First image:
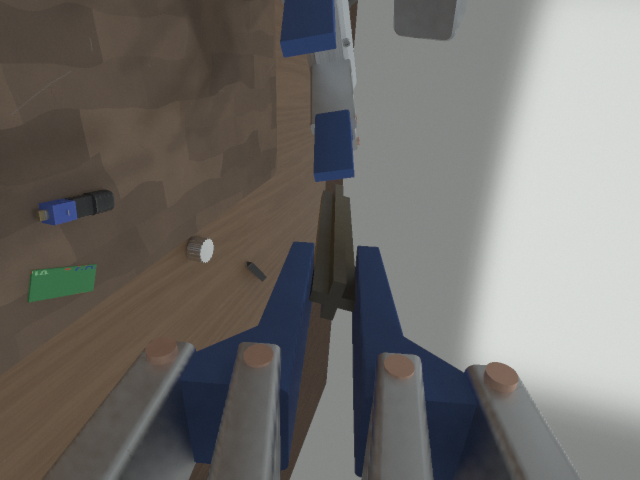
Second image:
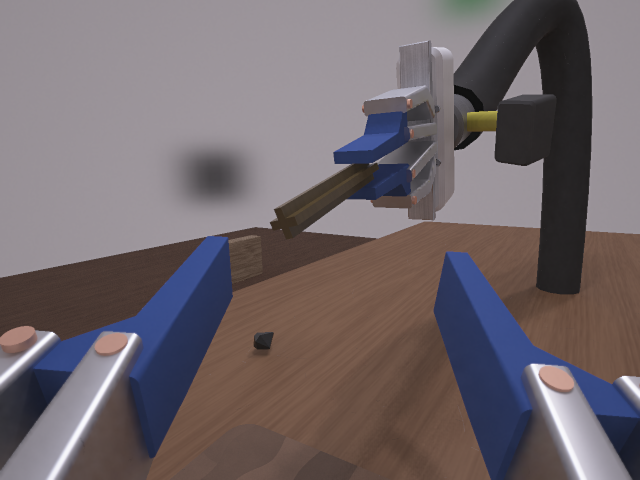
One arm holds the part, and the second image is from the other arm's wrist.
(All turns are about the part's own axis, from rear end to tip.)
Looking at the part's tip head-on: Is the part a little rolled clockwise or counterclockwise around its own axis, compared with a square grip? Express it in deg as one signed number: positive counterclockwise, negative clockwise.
14
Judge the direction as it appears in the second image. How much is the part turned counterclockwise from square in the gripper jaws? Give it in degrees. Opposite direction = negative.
14
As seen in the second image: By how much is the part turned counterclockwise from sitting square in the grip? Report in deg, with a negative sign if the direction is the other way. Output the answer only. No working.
14
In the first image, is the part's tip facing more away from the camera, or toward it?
Away
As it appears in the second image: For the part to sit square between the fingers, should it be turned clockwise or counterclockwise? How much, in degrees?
Clockwise, 14°
